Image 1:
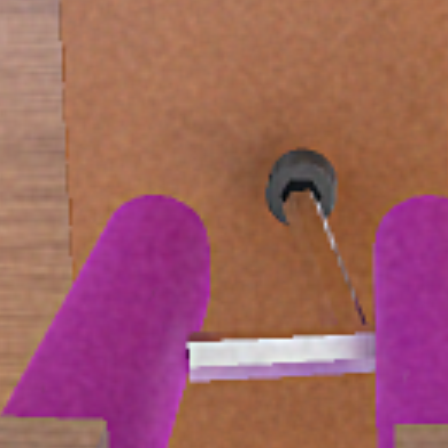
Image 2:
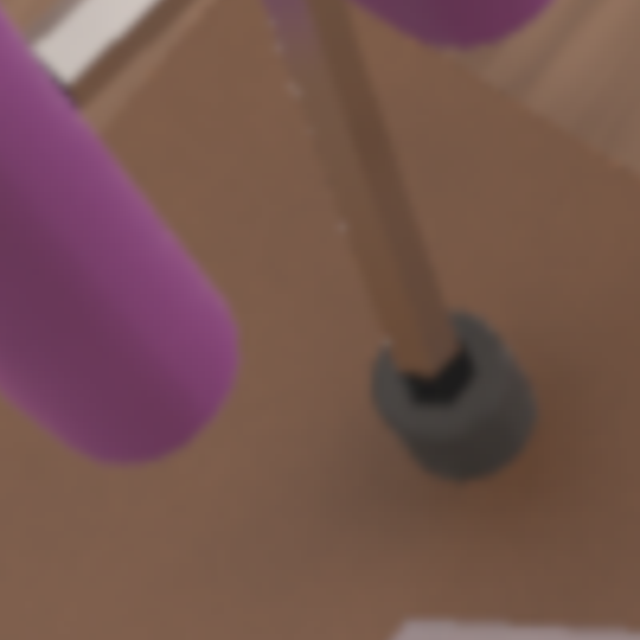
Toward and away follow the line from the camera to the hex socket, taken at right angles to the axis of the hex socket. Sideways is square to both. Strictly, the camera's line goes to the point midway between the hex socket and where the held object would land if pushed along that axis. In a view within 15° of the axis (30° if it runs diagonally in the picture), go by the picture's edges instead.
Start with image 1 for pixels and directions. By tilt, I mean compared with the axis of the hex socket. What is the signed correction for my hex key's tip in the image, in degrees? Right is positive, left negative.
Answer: 9°
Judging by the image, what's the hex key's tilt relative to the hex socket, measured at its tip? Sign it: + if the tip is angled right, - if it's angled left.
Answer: -9°
